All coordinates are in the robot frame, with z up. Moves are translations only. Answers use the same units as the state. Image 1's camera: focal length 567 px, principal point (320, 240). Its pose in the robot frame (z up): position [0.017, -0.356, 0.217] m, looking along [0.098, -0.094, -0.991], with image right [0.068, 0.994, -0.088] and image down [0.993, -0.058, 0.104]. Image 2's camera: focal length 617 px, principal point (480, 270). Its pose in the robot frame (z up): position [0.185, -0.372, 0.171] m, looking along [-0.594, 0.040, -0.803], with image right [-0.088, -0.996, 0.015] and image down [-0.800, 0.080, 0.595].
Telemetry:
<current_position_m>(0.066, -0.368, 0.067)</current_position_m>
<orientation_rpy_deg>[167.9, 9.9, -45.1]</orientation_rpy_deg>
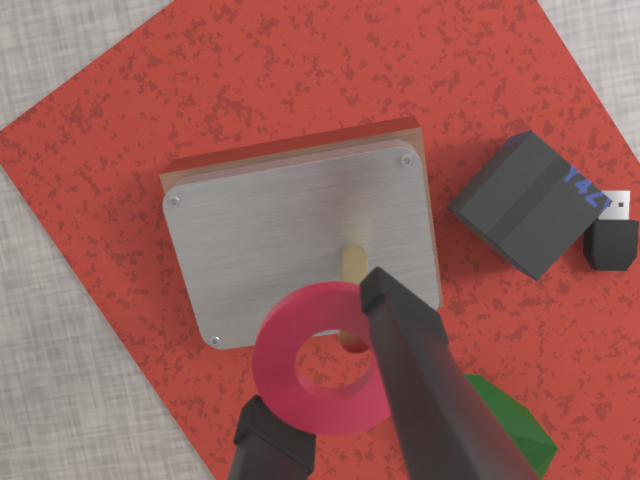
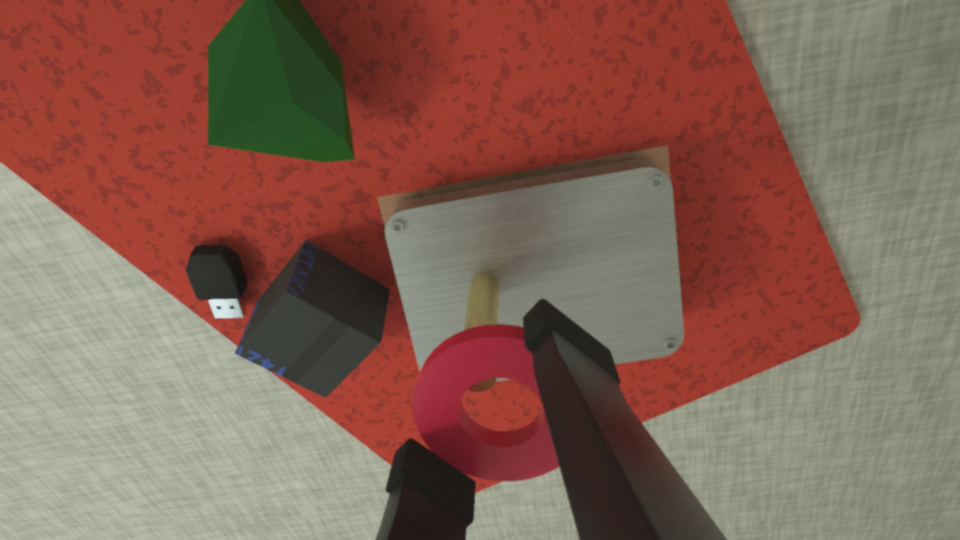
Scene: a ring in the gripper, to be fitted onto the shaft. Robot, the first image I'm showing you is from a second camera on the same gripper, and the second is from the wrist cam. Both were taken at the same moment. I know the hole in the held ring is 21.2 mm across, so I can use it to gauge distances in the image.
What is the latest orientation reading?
[167.9, 9.9, -45.1]
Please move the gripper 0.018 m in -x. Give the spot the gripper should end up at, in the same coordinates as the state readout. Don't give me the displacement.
(0.048, -0.368, 0.067)
